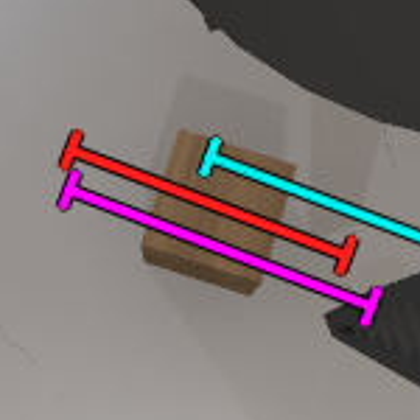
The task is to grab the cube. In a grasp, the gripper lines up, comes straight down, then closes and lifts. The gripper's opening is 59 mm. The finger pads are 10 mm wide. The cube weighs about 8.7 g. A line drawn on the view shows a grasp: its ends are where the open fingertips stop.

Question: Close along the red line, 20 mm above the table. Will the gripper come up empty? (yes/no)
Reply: no
